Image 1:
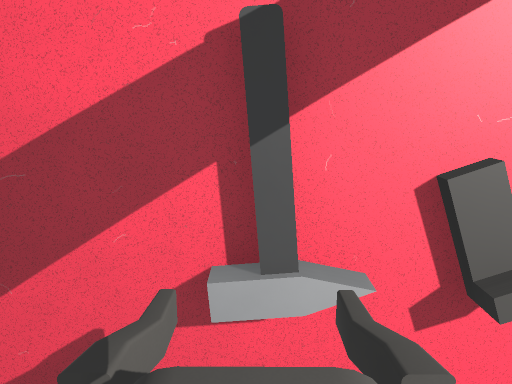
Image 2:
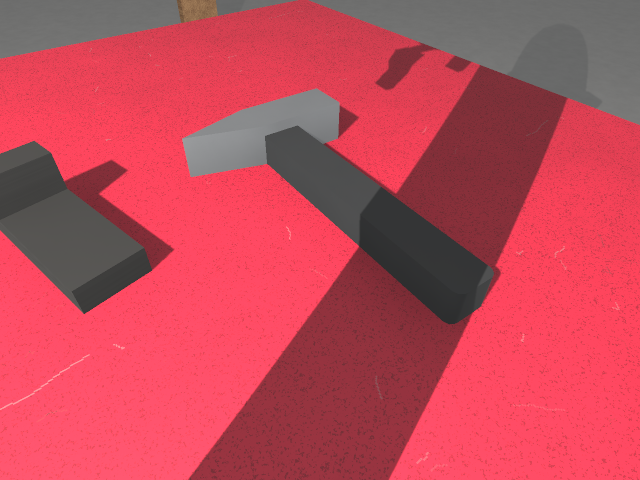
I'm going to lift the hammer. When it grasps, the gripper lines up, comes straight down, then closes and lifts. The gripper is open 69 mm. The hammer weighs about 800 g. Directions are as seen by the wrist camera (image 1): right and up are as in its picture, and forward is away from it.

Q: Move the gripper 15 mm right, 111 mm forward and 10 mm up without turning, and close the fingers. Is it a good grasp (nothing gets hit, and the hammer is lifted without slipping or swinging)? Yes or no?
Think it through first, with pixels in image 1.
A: Open fingertips: [228, 247] and [324, 248]
Their height above the table: 26 mm
Way in: clear.
Between the pads: nothing. They close 3 mm short of it.
Answer: No
